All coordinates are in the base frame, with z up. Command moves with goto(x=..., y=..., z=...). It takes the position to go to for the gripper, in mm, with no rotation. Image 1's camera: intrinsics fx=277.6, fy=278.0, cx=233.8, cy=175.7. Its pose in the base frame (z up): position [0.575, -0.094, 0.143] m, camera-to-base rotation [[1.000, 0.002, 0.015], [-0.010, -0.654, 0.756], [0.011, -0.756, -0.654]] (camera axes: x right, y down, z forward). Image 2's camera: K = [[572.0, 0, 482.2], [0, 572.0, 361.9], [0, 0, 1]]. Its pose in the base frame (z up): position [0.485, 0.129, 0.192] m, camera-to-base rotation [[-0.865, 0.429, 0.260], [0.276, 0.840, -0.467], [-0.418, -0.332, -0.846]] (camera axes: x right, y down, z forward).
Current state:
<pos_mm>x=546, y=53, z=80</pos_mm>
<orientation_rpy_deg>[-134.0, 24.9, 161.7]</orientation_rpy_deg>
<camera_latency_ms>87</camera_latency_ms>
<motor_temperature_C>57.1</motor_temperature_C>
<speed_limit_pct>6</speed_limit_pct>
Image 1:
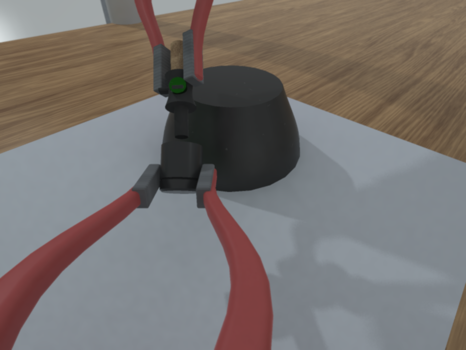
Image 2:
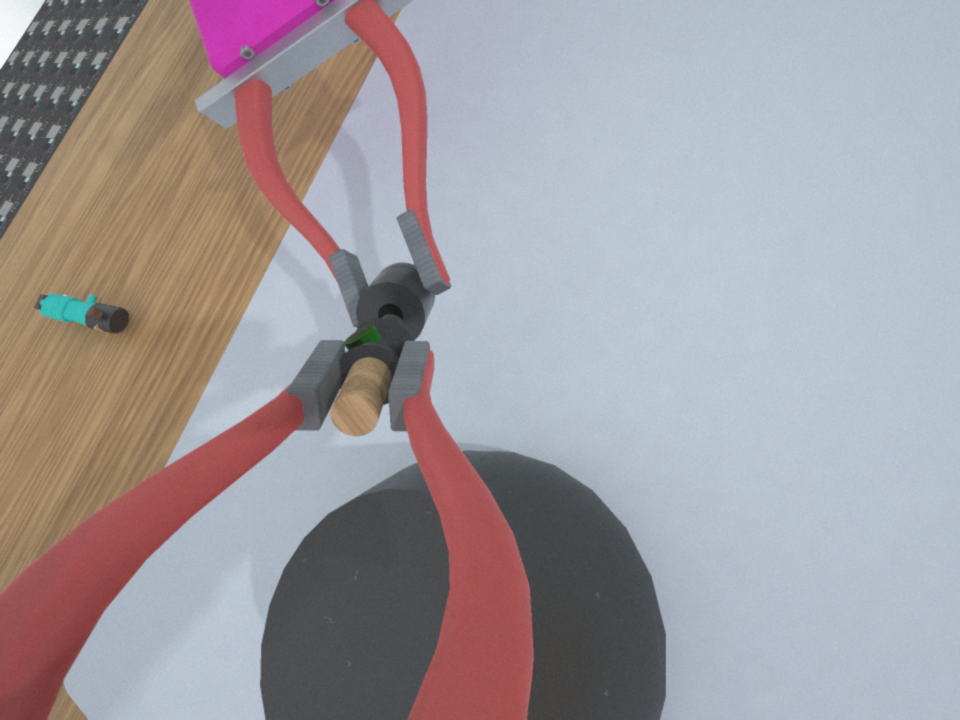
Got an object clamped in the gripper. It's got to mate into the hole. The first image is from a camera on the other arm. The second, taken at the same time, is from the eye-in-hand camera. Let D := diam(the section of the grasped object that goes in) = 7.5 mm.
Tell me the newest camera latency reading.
87 ms
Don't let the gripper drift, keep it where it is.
goto(x=546, y=53, z=80)
